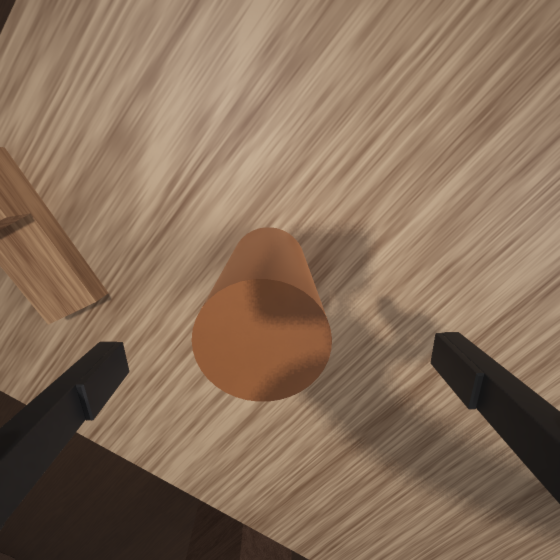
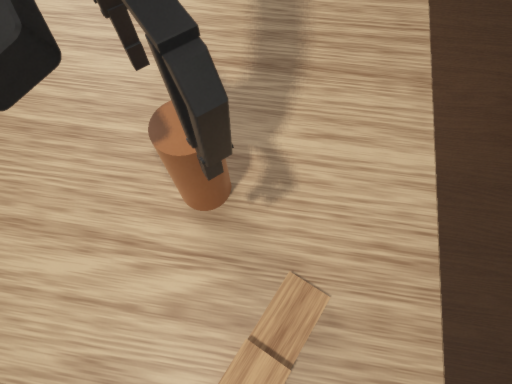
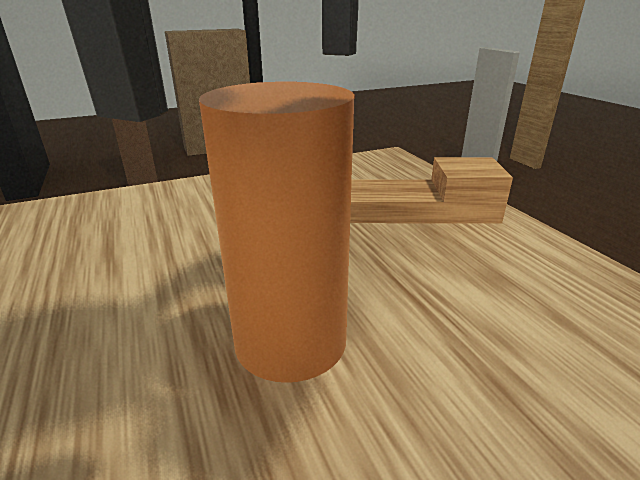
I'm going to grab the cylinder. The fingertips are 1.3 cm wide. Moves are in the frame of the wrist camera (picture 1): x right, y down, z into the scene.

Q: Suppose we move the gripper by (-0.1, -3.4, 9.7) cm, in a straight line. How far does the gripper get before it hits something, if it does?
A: All the way

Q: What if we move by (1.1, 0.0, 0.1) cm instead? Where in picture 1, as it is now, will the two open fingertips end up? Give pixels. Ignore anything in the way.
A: (159, 356) and (462, 347)

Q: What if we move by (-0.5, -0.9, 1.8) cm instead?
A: (136, 322) and (397, 315)
